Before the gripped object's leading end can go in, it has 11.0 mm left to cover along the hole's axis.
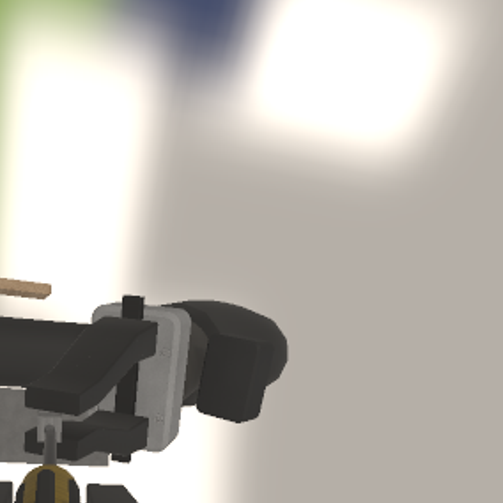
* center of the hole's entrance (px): [49, 429]
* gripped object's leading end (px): [50, 434]
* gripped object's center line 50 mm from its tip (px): [49, 475]
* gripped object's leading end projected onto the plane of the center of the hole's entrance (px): [50, 425]
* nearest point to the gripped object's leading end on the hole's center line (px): [49, 438]
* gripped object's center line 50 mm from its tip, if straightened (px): [49, 485]
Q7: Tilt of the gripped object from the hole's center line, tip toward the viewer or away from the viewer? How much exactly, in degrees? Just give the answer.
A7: away, 3°
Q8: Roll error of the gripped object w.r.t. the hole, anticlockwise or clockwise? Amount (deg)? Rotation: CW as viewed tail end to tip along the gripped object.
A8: Hard to tell from this view: probably between 10° clockwise and 28° anticlockwise. A closer look or another angle would help.
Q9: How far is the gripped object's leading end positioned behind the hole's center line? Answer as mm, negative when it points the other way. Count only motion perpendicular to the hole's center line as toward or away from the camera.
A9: -1.7
